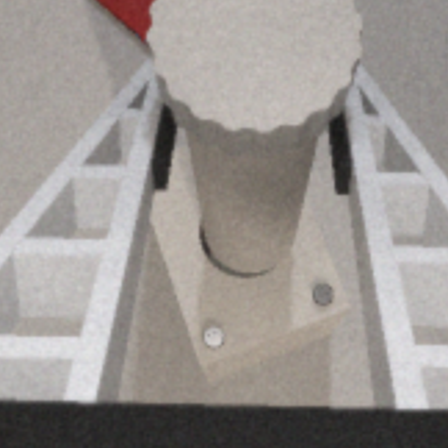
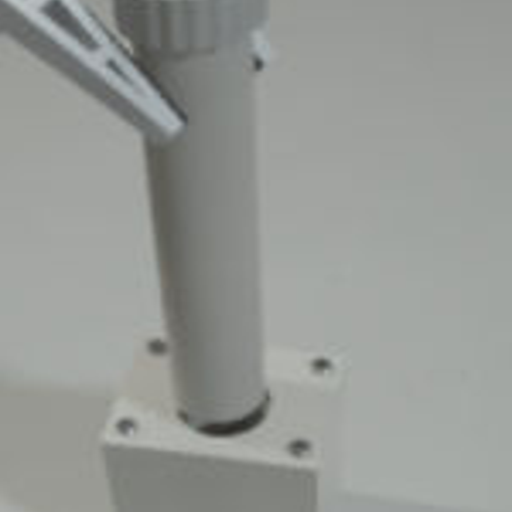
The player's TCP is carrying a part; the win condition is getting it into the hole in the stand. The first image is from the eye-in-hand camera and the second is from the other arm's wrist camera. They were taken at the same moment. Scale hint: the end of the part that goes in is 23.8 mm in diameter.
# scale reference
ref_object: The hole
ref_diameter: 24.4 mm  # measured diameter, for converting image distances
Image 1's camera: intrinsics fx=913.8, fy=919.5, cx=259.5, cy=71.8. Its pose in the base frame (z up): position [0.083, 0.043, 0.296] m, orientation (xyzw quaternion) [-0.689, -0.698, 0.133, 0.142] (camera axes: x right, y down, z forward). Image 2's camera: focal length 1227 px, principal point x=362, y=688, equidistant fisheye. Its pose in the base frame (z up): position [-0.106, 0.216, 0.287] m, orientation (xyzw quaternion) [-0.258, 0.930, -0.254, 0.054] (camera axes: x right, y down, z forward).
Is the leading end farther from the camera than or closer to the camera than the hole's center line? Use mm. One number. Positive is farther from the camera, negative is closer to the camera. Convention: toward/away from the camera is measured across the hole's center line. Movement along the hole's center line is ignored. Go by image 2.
-1
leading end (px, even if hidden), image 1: x=250, y=227
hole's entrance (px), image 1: x=245, y=231
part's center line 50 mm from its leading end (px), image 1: x=251, y=172
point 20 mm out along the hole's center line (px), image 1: x=245, y=212
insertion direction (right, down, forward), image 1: [-0.02, 0.38, 0.92]
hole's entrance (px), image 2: x=223, y=402
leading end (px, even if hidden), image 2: x=219, y=391
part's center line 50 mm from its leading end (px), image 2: x=206, y=239
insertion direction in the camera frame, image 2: [-0.03, 0.50, 0.86]
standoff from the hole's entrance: 5 mm
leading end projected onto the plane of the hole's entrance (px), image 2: x=220, y=405
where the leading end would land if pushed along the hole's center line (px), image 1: x=250, y=231
